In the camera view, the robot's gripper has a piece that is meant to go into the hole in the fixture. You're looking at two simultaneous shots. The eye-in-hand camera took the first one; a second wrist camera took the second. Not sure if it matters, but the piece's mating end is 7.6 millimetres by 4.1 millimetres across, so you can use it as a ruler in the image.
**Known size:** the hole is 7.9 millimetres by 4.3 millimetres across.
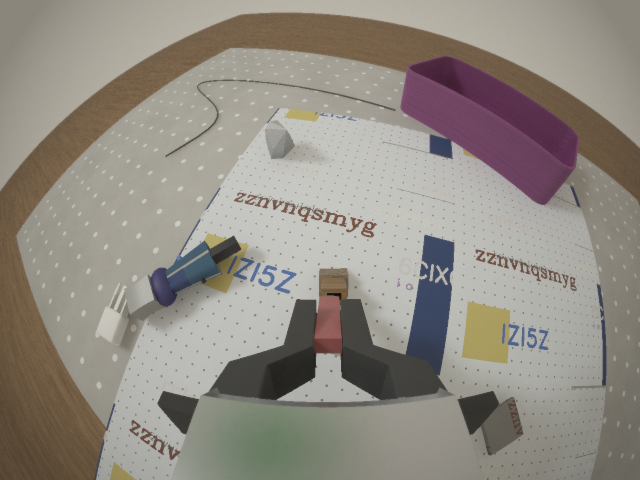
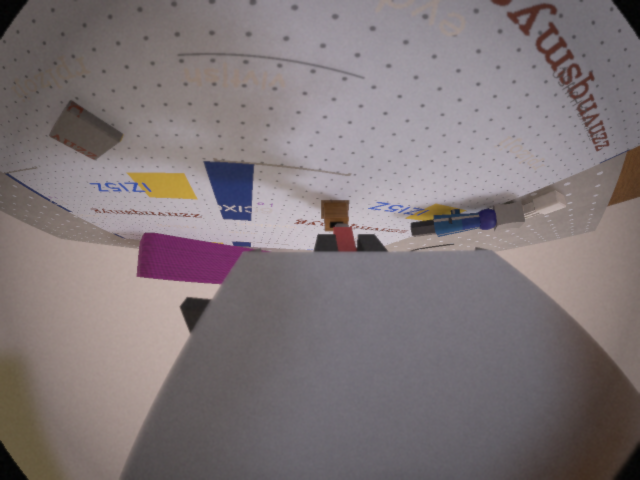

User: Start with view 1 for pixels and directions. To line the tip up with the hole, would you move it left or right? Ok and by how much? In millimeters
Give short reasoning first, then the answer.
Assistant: Tip at (329, 297), hole at (334, 296)
Gap along the axis ≈ 0.9 mm
Pushed straight in, it lands at (329, 297)
Its miss has a component of 5.0 px left
Scale that way ≈ 1.87 px/mm
Offset = 5.0 / 1.87 = 2.7 mm
So: 2.7 mm right
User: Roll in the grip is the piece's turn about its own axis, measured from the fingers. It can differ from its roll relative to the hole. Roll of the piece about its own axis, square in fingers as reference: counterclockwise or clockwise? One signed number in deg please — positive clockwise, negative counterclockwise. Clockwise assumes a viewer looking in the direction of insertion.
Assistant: 0
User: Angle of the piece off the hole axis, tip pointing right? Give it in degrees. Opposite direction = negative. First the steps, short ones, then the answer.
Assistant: Tip at (329, 297)
30 mm back along its center line: (328, 323)
If it were straight, that would be at (329, 323)
The difference has a component of 0.9 px left
At about 2.35 px/mm, that's 0.9 / 2.35 = 0.4 mm
Its tail end leans asin(0.4 / 30) = 1° that way, so its tip points right
So: 1
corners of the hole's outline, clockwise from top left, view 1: (326, 292), (341, 292), (341, 300), (326, 300)
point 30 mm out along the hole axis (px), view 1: (335, 321)
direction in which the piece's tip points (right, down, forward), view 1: [0.04, -0.15, 0.99]
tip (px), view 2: (341, 225)
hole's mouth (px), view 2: (336, 224)
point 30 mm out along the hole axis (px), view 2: (340, 260)
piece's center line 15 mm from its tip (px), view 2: (343, 241)
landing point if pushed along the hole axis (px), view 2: (341, 224)
